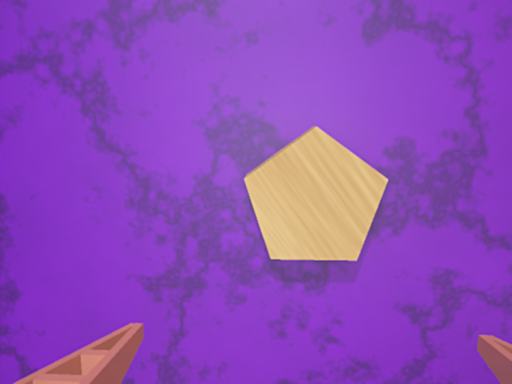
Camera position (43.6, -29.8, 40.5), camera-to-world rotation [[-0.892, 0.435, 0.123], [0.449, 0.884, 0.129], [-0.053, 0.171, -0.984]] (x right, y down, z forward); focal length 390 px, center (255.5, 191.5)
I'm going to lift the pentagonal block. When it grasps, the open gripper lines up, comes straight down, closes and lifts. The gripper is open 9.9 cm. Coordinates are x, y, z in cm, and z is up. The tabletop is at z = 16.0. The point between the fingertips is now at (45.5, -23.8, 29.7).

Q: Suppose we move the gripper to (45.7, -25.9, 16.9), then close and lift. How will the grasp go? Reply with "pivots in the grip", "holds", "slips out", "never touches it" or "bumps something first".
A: bumps something first
